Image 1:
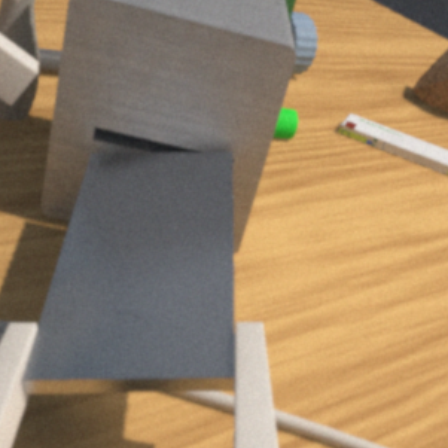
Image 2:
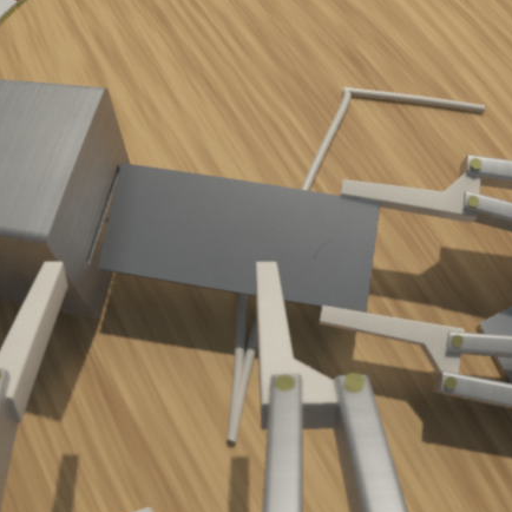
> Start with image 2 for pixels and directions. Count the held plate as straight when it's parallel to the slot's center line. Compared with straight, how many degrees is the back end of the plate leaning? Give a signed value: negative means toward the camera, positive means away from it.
+2°
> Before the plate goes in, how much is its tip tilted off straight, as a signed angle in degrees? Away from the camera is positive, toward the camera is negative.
-2°
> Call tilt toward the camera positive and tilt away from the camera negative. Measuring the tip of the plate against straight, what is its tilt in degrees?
+2°
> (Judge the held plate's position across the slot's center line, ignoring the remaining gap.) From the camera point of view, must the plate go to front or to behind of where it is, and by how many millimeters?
To front, 1.6 mm
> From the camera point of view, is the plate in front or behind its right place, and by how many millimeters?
Behind, 1.6 mm
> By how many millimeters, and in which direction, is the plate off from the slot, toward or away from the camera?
1.6 mm away from the camera
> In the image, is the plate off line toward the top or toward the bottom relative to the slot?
Toward the bottom
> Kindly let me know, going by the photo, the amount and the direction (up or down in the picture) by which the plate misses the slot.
Down, 0.8 mm
